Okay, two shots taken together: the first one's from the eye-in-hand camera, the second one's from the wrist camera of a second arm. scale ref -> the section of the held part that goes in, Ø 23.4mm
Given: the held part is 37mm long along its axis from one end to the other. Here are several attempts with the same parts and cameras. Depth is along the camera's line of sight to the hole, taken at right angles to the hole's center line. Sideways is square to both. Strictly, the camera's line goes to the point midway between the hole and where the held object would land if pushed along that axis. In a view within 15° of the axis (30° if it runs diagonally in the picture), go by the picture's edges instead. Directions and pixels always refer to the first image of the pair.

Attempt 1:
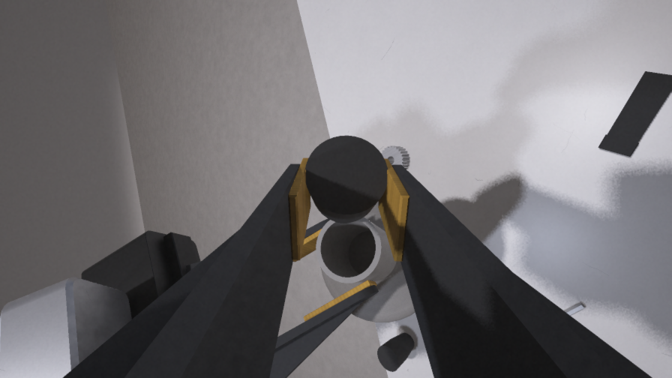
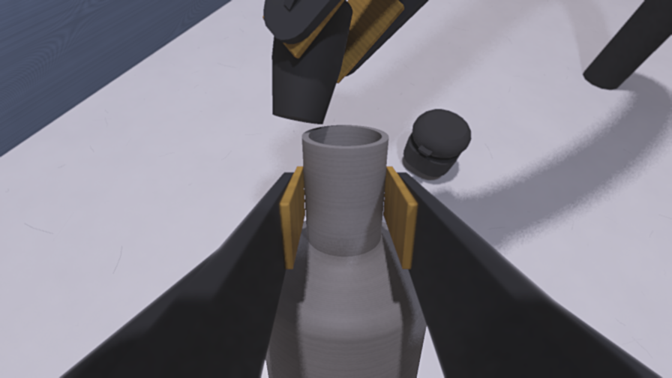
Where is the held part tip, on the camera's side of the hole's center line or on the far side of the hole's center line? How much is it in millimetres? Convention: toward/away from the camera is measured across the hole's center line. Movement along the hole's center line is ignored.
8.8 mm to the far side
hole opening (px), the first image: (347, 247)

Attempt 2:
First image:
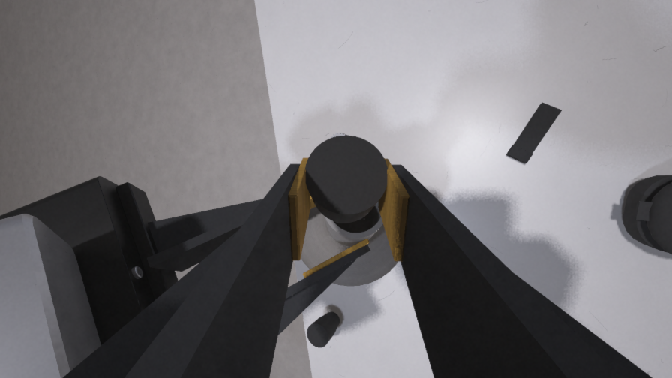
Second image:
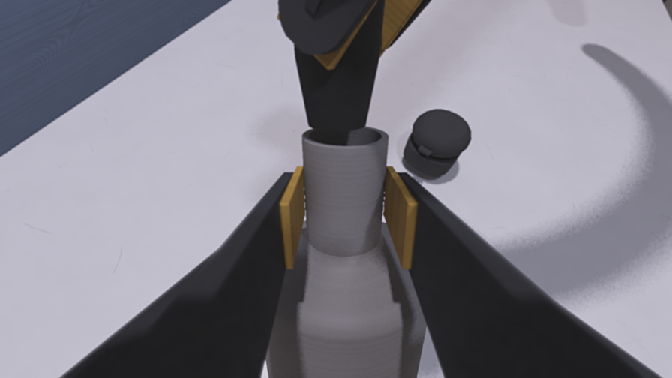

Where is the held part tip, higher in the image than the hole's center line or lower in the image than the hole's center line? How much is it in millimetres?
0.1 mm higher
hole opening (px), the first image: (355, 205)

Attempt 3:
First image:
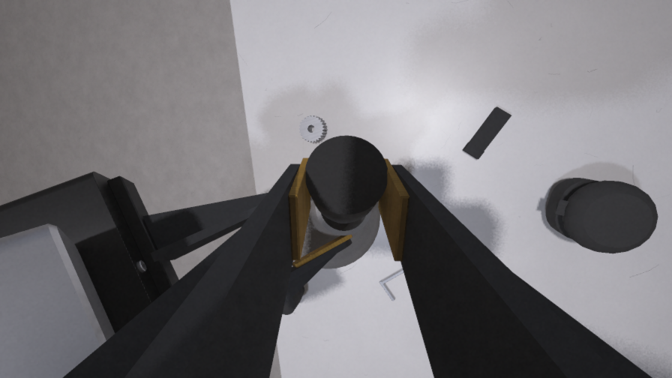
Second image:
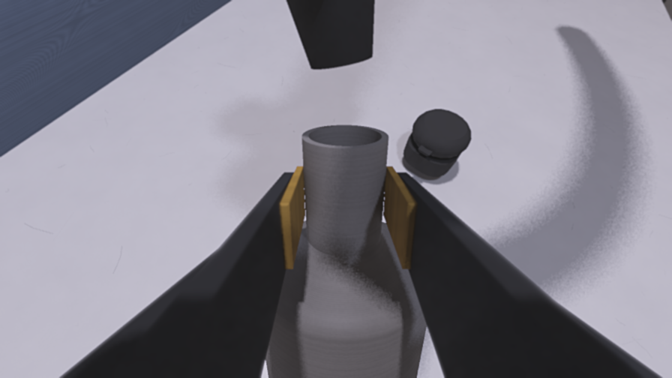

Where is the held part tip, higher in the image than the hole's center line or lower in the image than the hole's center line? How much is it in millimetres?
0.7 mm lower
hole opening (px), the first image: (343, 206)
